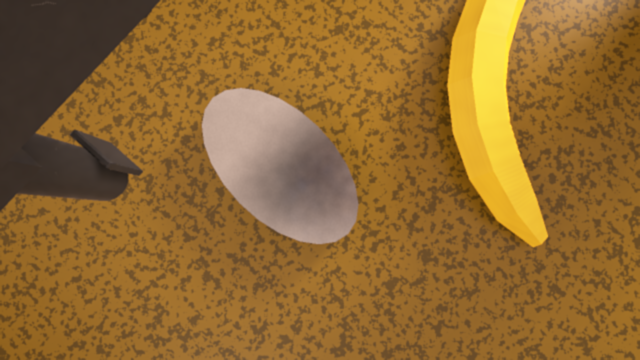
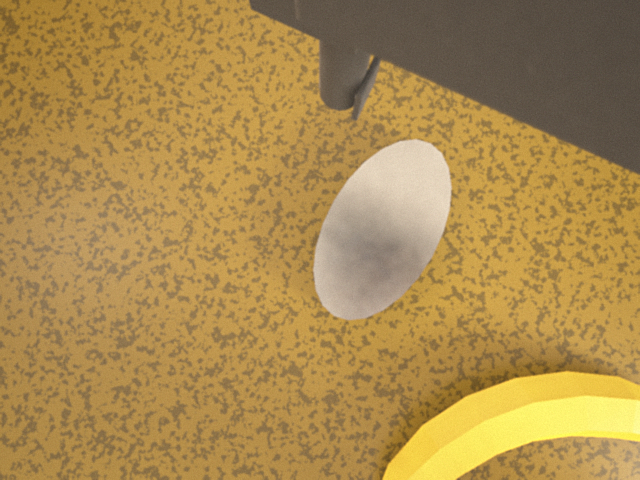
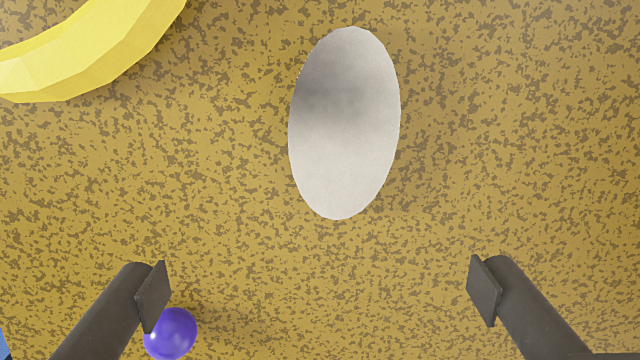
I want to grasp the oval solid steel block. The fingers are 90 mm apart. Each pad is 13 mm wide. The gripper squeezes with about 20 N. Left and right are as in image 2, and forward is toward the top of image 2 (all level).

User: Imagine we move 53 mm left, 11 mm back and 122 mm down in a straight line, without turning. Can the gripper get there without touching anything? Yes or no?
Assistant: No
